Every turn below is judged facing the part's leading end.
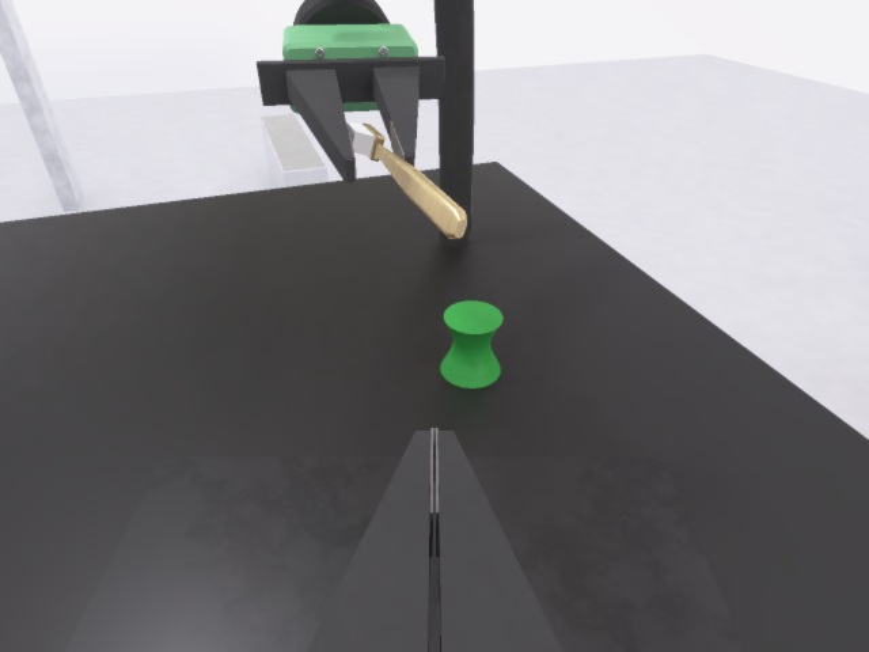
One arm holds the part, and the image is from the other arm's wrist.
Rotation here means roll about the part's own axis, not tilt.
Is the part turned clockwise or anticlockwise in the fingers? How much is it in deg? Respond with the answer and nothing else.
Clockwise, 19°
